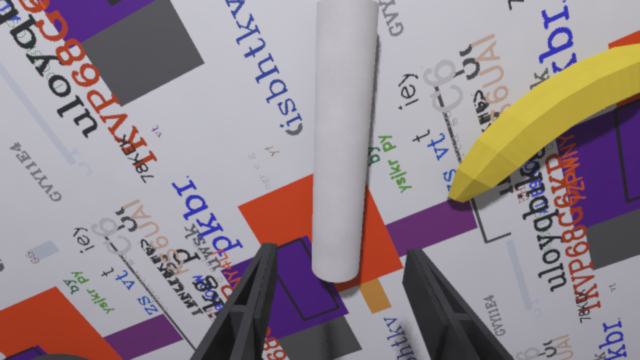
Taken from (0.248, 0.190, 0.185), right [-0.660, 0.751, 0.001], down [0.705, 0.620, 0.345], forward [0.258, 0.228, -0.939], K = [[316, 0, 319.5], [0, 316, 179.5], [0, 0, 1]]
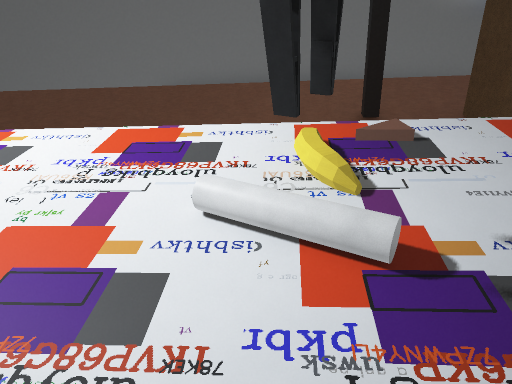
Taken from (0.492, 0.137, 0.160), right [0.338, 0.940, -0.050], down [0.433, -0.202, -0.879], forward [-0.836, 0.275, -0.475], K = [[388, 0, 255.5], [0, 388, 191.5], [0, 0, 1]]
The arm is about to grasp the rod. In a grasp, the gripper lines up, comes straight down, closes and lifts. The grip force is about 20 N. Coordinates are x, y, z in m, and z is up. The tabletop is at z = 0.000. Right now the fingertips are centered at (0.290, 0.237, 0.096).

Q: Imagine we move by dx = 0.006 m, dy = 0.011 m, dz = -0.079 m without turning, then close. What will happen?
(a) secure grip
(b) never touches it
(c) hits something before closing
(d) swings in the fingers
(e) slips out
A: a

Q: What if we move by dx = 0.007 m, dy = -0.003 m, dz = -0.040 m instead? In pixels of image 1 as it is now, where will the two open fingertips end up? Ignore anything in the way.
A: (273, 213) and (366, 217)

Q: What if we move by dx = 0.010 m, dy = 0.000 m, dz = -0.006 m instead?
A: (261, 269) and (378, 274)

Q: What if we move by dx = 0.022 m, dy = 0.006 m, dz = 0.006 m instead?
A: (248, 322) and (373, 327)

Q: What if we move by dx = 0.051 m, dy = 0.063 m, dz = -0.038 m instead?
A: (319, 346) and (398, 349)

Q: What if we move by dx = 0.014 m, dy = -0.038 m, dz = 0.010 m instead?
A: (138, 238) and (286, 244)

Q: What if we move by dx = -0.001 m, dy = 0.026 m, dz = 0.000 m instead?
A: (336, 300) and (456, 305)

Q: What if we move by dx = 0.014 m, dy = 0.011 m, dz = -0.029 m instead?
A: (286, 255) and (382, 259)

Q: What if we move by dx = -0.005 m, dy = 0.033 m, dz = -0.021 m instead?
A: (353, 268) and (454, 272)
